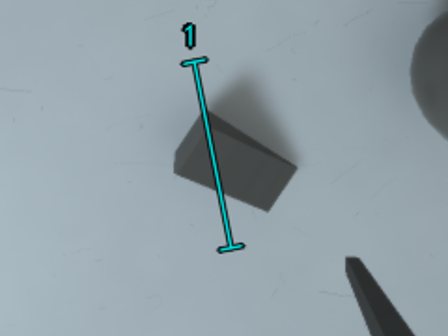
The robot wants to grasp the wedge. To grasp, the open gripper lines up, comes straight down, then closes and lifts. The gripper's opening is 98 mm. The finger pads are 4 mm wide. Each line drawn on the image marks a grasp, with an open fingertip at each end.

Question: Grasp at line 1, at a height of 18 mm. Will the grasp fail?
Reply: Yes
